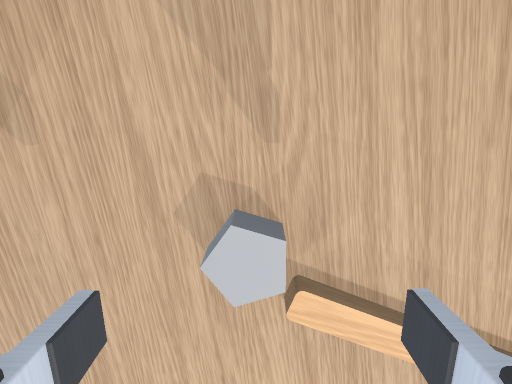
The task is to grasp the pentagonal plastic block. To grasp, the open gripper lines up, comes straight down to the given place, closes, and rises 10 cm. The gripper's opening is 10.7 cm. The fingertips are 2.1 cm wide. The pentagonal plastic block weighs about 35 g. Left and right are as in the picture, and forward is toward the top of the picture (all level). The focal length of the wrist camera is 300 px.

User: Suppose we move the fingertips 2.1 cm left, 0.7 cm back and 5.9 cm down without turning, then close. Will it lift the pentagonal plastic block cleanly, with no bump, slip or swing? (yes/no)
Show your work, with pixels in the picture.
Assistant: Open fingertips: (120, 257) and (314, 256)
Their height above the table: 1.6 cm
Way in: clear.
The fingers overlap it by 1.0 cm from their tips.
Width at the pads: 4.4 cm
Once gripped, the pads press on it head-on.
Weight: about 35 g
Center of mass: (248, 256), 0.1 cm horizontally from the middle of where it's gripped
The pads can hold that.
Answer: yes

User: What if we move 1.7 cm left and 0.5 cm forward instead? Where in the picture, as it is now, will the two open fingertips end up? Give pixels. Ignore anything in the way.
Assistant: (56, 304) and (357, 303)
